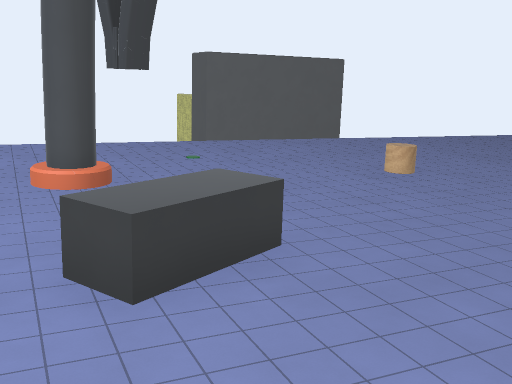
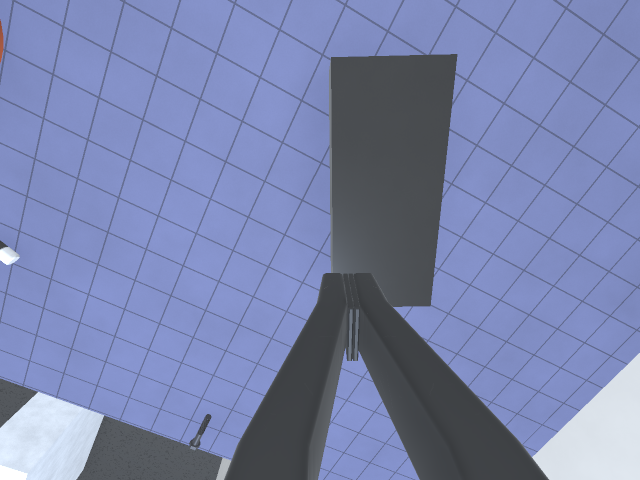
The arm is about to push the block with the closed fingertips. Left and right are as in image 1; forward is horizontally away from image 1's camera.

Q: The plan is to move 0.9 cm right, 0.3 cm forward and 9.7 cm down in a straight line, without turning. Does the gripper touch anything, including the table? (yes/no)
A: yes
